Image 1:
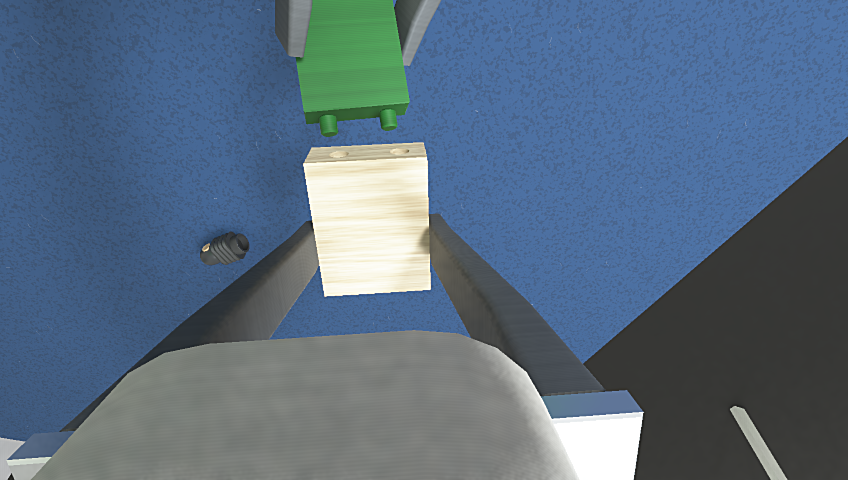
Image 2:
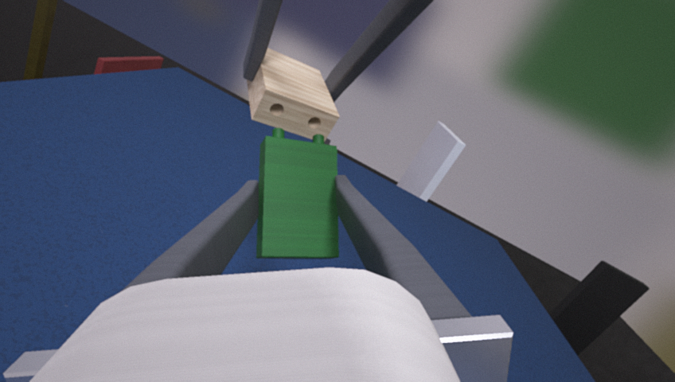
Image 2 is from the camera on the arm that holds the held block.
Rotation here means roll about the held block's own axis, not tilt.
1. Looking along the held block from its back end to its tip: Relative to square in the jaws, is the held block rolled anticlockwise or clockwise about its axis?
clockwise
